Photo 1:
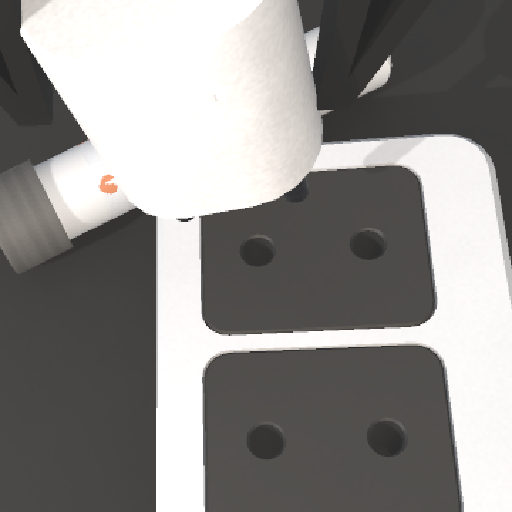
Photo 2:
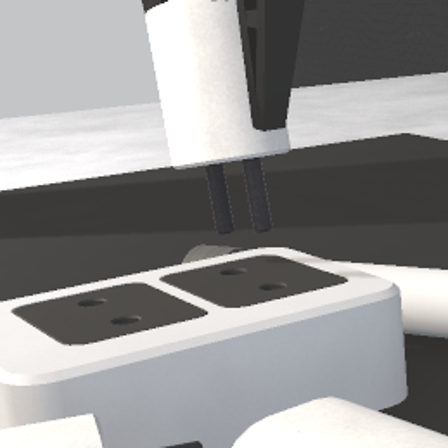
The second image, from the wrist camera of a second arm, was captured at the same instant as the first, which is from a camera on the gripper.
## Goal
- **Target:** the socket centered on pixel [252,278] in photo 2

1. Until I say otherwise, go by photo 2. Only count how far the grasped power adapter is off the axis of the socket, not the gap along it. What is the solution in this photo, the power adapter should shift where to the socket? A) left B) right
B
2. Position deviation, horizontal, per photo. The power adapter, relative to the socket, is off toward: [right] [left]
Left
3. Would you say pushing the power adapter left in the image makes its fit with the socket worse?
Yes
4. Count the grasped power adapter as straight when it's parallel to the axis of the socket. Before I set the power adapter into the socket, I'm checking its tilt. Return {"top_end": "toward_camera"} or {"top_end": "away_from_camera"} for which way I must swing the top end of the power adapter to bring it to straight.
{"top_end": "toward_camera"}
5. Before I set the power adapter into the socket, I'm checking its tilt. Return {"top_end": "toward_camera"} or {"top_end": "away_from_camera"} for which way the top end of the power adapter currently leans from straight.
{"top_end": "away_from_camera"}
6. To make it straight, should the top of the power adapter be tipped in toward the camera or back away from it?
It should be tipped 9 degrees in toward the camera.
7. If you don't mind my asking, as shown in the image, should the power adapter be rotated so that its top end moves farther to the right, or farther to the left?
Its top end should move 4° farther to the right.
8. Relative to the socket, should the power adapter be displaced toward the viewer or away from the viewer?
Toward the viewer
